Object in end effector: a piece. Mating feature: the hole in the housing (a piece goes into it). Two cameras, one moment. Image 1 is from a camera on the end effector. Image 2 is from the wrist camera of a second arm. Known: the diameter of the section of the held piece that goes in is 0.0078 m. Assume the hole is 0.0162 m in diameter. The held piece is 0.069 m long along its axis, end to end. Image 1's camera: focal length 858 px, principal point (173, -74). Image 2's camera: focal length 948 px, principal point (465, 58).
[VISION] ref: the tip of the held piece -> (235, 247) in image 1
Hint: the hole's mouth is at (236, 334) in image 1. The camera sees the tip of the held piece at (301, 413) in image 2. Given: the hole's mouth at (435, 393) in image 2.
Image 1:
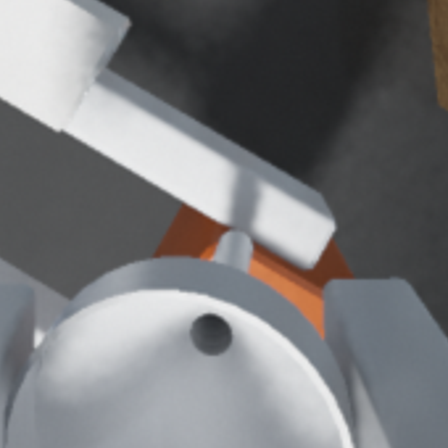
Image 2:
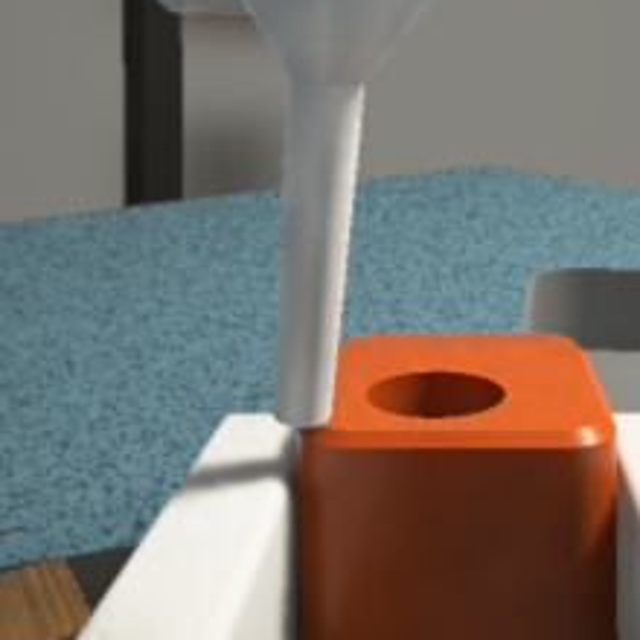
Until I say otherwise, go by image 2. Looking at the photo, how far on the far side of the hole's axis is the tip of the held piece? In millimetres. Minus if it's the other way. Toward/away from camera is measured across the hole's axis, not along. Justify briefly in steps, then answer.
Image 2: tip at (301, 413), hole at (435, 393)
Image 1: tip at (235, 247), hole at (236, 334)
Let g be the gap along the axis, d the offset away from image 2's camera, and s the offset to the right in image 2
s ≈ -14.8 mm
In image 2 it looks -1.9 mm out along the axis: 0.95 g + 0.32 d + 0.02 s = -1.9
In image 1 it looks 2.2 mm across the axis (right is positive): 0.84 d - 0.54 s = 2.2
Solving: g = 0.6 mm, d = -6.9 mm
Final answer: -6.9

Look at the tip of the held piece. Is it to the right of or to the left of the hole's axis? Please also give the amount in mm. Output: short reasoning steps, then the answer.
Tip at (301, 413), hole at (435, 393)
Gap along the axis ≈ 0.7 mm
Pushed straight in, it lands at (301, 419)
Its miss has a component of 134.0 px to the left
Scale that way ≈ 9.02 px/mm
Offset = 134.0 / 9.02 = 14.9 mm
Final answer: left, 14.9 mm

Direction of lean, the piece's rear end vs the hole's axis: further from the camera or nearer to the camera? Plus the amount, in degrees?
nearer, 8°

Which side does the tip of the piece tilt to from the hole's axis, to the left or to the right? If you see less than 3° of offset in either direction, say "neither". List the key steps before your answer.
Tip at (301, 413)
30 mm back along its center line: (322, 138)
If it were straight, that would be at (302, 132)
The difference has a component of 22.3 px to the right
At about 9.58 px/mm, that's 22.3 / 9.58 = 2.3 mm
Its rear end leans asin(2.3 / 30) = 4° that way, so its tip points to the left
Final answer: left
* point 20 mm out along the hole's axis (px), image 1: (244, 389)
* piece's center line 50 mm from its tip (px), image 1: (197, 382)
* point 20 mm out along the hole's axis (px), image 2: (435, 220)
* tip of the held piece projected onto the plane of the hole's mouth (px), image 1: (235, 245)
